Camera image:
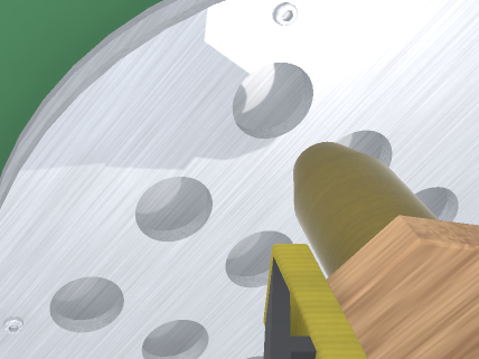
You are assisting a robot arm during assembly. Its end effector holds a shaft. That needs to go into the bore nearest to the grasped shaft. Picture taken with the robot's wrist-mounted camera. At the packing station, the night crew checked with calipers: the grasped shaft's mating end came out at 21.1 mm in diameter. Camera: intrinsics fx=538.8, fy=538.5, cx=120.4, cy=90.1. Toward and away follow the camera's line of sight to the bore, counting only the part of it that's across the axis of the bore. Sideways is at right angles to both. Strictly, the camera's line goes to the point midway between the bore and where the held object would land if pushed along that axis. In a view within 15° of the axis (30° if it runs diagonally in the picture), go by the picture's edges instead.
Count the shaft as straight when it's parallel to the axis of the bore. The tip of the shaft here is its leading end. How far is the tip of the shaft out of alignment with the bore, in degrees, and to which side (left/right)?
4 degrees, right
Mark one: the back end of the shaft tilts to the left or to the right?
left
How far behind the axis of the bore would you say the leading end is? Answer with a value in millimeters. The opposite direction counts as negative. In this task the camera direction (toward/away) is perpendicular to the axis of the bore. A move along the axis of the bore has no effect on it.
8.7
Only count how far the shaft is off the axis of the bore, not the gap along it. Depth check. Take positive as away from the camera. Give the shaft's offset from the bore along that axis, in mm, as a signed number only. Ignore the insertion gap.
+8.7
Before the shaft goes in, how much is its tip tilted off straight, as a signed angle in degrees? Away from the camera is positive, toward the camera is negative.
+10°
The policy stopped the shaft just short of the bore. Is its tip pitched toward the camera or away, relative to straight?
Its tip is pitched away from the camera.
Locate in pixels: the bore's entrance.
(273, 101)
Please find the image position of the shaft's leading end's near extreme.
(305, 149)
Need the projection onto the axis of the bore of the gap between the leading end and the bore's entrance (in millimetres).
19.8
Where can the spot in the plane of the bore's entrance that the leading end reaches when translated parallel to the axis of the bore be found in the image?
(285, 127)
